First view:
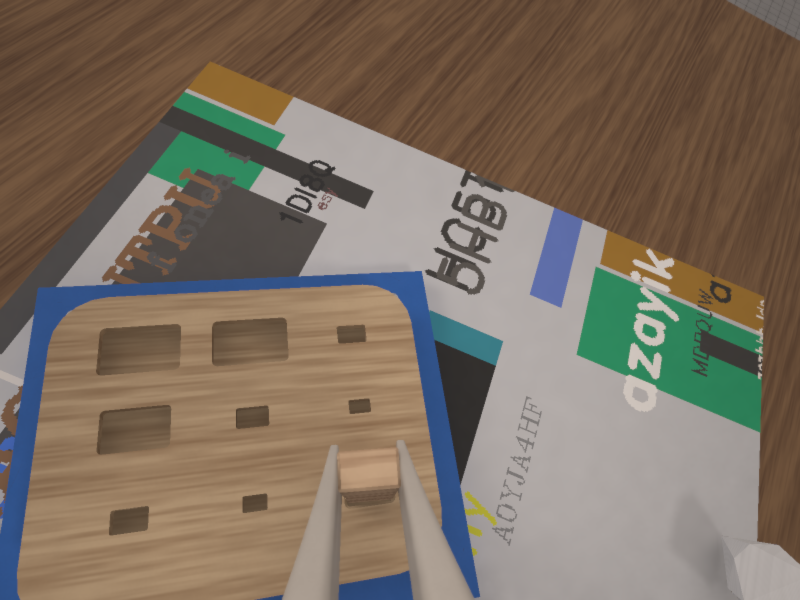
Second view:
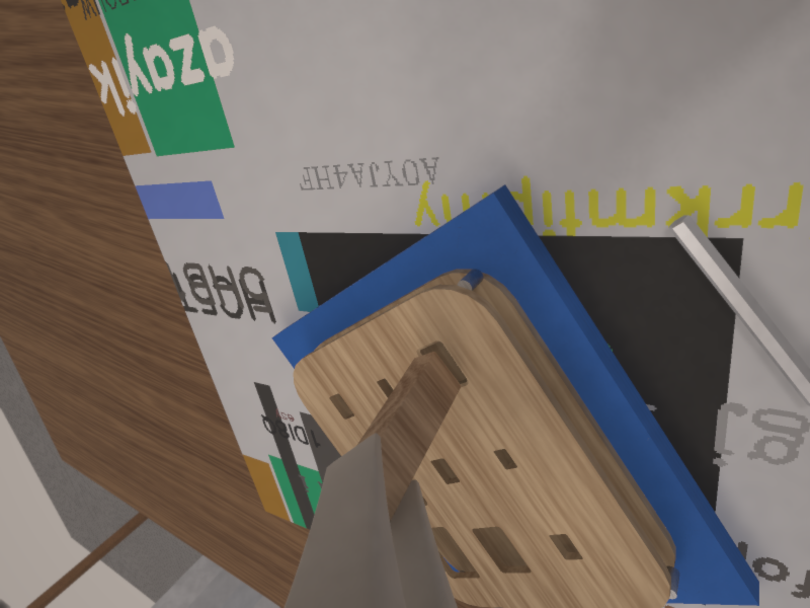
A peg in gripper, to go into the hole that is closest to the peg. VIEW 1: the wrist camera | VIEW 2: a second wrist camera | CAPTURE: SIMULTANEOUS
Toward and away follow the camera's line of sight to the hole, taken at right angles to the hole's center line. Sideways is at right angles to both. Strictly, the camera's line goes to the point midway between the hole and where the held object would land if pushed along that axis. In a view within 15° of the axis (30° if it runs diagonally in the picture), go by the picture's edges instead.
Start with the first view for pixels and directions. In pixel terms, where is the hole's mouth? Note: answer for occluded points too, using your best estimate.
(368, 487)

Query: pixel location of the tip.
(369, 486)

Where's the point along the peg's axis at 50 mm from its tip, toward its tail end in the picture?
(369, 472)

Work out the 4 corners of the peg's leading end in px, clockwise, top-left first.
(349, 475), (388, 472), (390, 497), (350, 500)

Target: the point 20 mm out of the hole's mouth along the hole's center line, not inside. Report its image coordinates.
(376, 481)

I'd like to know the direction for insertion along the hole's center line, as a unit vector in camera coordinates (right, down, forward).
[-0.18, 0.42, 0.89]

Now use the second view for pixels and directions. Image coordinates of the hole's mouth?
(442, 367)

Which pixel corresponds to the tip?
(438, 371)

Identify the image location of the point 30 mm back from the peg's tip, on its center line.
(398, 437)

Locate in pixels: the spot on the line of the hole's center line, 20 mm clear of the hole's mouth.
(412, 402)

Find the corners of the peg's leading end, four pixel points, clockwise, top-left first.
(417, 358), (435, 351), (459, 384), (441, 389)

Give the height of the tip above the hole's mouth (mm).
2 mm

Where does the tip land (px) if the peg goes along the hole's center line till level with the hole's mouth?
(441, 367)

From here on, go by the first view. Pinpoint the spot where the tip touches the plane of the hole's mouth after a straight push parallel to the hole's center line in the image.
(368, 487)

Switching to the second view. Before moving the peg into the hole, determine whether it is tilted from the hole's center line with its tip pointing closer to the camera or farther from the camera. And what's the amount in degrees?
closer, 3°

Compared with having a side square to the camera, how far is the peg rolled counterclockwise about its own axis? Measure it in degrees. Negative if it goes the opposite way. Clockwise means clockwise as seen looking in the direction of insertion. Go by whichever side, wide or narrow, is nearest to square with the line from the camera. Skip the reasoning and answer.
-31

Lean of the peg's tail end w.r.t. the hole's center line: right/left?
right

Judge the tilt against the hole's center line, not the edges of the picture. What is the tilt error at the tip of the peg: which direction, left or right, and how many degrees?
Left, 7°

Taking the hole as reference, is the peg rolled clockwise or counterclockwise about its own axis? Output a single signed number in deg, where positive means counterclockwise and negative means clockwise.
-4

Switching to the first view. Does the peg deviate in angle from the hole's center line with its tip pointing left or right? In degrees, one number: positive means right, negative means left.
8

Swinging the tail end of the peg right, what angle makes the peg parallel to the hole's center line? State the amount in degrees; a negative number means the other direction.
8
